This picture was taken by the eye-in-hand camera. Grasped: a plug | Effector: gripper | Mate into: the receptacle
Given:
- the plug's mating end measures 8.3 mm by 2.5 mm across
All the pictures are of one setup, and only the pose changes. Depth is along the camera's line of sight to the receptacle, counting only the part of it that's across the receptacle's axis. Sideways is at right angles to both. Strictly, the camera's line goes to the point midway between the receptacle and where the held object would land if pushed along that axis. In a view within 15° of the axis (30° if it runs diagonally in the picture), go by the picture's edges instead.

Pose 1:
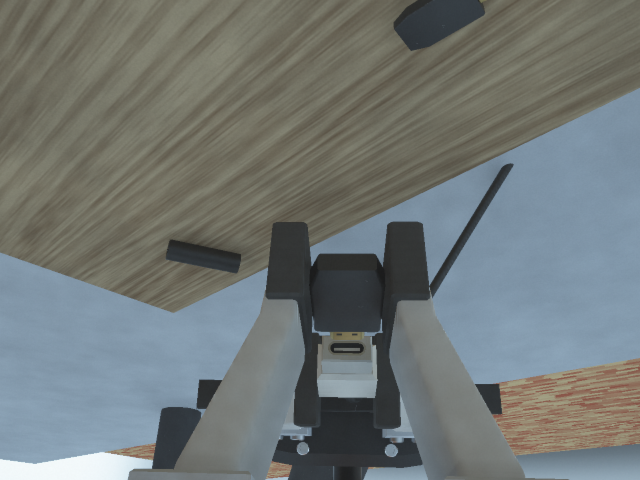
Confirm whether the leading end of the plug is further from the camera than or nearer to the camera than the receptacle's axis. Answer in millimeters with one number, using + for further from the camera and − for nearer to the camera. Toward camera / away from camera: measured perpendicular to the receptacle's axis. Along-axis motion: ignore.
0

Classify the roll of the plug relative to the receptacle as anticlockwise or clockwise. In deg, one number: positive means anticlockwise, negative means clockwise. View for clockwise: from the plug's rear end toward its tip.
0

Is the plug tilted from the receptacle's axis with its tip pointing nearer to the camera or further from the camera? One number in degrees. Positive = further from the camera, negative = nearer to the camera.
0

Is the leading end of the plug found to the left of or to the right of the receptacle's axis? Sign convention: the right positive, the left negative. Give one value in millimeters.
0

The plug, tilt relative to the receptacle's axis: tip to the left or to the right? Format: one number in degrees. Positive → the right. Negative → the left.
0

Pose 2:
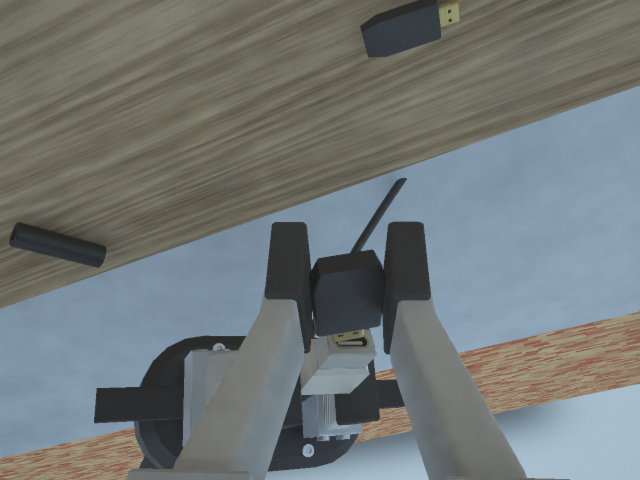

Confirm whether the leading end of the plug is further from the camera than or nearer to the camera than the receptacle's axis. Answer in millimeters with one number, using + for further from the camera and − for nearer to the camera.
-2

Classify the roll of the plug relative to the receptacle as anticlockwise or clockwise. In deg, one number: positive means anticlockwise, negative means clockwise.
0

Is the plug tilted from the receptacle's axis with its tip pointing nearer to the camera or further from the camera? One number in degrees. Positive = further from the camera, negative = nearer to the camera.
16

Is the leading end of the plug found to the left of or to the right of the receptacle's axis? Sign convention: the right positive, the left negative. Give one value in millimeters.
-2

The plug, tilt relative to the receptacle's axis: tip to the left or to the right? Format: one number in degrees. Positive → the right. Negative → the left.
15

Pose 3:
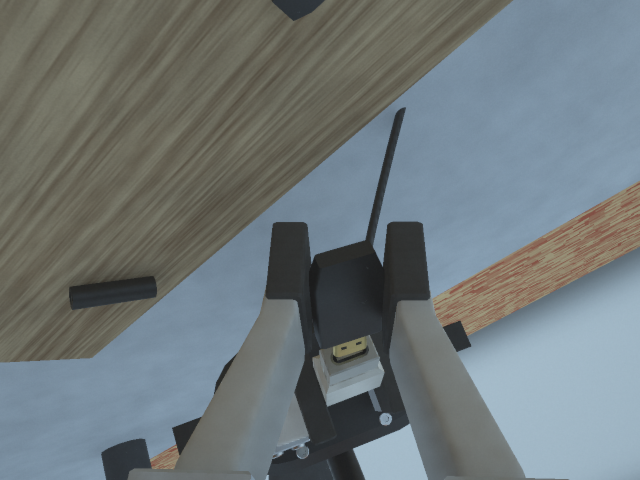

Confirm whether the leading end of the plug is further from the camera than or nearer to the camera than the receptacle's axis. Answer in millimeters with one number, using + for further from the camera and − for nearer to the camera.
0

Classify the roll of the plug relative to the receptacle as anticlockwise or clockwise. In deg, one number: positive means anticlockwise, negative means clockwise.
-2

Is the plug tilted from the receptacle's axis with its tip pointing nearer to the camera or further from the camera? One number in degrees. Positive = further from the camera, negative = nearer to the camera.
-14

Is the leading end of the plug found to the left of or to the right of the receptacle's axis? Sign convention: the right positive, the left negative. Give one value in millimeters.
0

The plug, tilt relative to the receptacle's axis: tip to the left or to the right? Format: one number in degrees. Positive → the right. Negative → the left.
6

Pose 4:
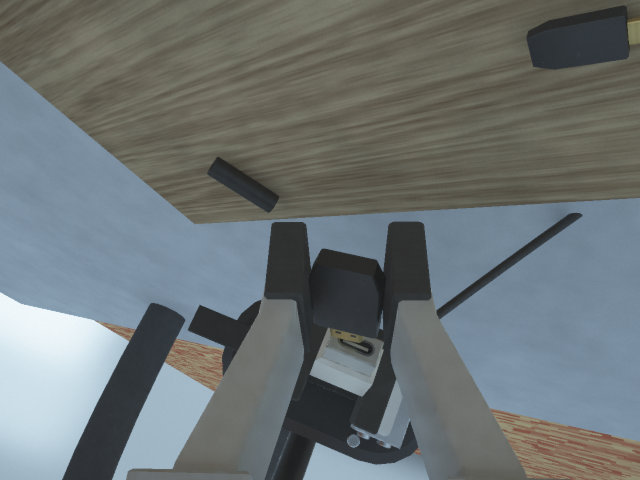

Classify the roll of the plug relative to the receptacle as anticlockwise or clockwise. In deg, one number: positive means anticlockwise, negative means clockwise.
5

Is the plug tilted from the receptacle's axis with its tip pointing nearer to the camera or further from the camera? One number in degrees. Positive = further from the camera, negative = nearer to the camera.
-1

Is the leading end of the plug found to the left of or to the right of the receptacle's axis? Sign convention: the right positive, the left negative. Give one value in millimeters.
-3

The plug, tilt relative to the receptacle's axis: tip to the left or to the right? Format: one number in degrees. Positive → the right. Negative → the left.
11
